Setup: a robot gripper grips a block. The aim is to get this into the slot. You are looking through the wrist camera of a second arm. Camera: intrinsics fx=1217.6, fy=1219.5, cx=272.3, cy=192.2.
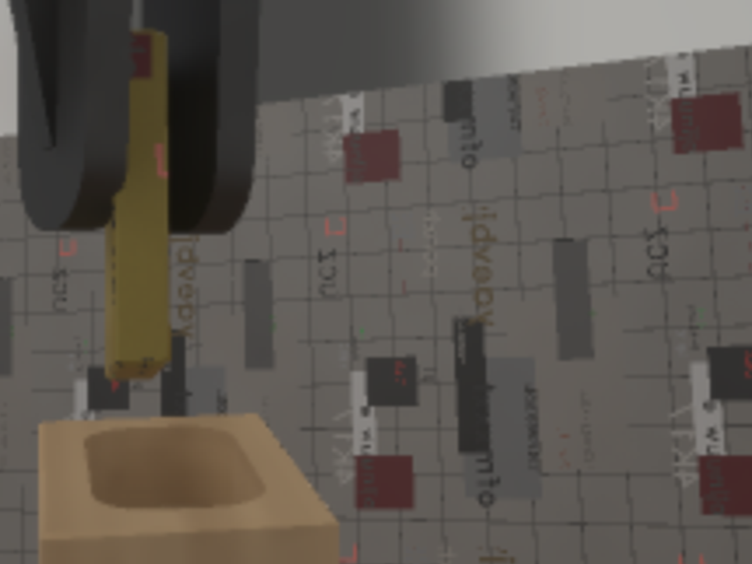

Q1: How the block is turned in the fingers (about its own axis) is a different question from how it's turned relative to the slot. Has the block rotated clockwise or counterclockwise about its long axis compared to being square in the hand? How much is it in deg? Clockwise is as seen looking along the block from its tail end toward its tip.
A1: Clockwise, 24°
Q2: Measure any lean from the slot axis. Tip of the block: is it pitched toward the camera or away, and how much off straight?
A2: Toward, 18°
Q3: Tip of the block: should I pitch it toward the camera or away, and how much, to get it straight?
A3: Away, 18°
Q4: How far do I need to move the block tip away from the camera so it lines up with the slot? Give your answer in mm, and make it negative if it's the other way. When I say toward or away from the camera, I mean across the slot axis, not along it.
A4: -23.3
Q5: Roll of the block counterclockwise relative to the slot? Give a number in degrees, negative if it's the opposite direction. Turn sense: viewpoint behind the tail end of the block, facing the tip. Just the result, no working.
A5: 0
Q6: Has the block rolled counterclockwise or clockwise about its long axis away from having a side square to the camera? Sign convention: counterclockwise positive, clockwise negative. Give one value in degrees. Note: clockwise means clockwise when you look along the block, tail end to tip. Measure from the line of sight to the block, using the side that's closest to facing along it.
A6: +5
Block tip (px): (136, 373)
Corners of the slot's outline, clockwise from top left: (81, 429), (227, 424), (276, 503), (94, 513)
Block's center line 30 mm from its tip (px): (133, 86)
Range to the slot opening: 10.1 cm
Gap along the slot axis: 2.3 mm
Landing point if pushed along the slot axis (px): (136, 396)
